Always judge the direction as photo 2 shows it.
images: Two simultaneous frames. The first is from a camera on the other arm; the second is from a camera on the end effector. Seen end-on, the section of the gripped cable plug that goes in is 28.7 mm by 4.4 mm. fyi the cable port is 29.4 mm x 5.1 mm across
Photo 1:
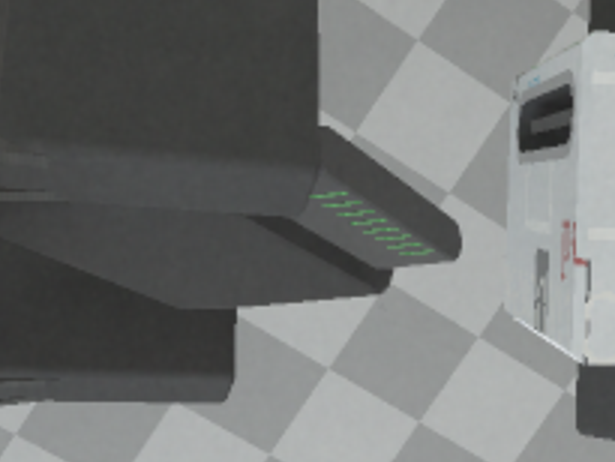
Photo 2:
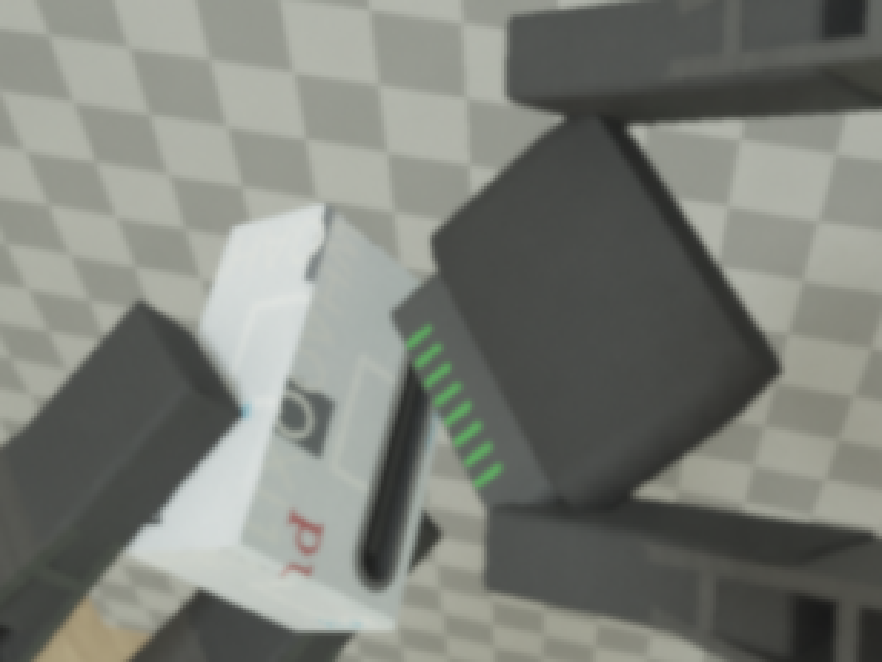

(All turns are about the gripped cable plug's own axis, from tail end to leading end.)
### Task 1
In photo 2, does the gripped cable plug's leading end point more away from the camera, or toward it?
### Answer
away
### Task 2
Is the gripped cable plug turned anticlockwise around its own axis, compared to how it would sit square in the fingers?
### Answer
no
